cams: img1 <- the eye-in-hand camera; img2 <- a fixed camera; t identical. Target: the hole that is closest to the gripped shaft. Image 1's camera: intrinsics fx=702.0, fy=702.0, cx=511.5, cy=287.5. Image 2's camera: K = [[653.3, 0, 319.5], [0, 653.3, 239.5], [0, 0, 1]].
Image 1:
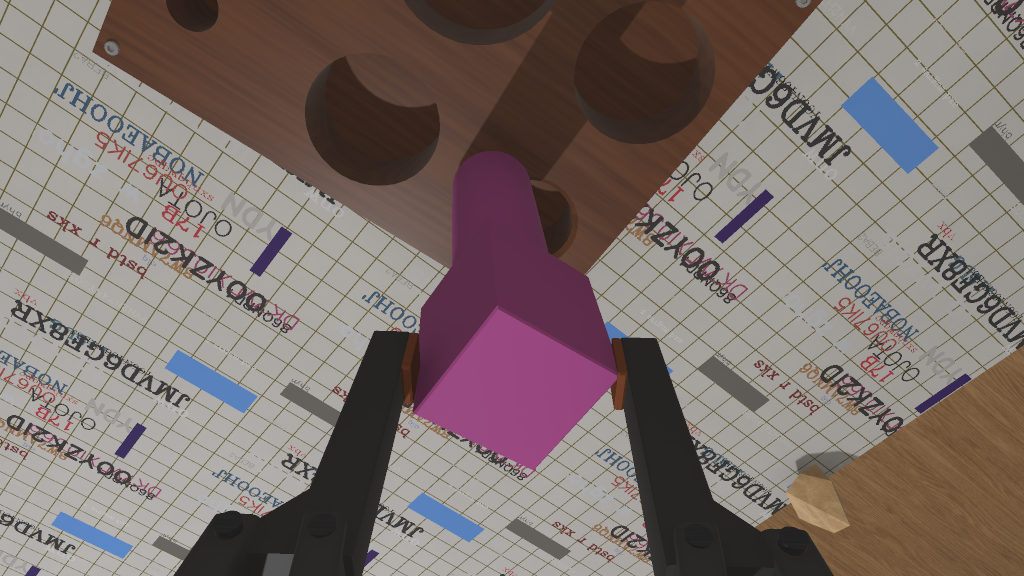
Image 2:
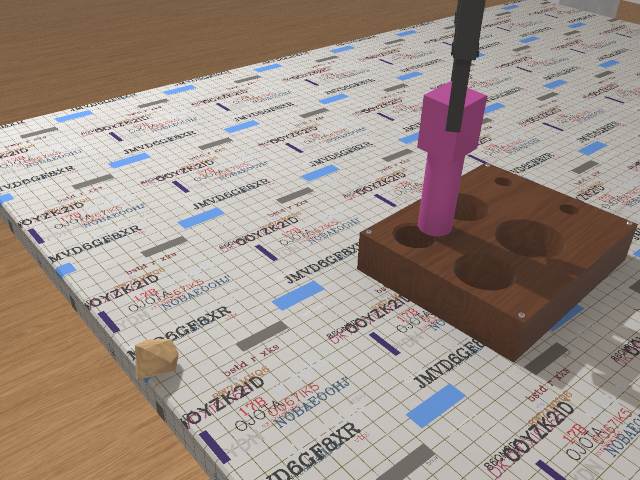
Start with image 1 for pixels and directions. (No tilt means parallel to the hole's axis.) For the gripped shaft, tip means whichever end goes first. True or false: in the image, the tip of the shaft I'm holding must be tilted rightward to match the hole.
True
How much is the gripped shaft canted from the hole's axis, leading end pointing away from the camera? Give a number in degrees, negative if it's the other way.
0
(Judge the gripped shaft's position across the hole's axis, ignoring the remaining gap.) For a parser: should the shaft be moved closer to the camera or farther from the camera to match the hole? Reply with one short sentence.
It should be moved farther from the camera.
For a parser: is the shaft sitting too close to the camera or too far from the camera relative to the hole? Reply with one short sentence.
It is too close to the camera.
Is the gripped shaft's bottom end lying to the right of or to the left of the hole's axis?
left
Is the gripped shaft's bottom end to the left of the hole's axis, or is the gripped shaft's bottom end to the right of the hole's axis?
left
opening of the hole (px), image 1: [528, 224]
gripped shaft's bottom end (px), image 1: [491, 188]
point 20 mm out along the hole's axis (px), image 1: [528, 247]
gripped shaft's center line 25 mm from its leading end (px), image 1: [494, 215]
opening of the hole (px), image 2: [415, 235]
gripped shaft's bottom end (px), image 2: [434, 225]
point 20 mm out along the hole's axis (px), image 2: [417, 215]
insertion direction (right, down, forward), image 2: [-0.03, 0.83, 0.56]
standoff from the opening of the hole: 3.0 mm
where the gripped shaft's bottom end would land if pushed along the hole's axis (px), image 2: [434, 228]
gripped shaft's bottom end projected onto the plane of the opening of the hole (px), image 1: [491, 185]
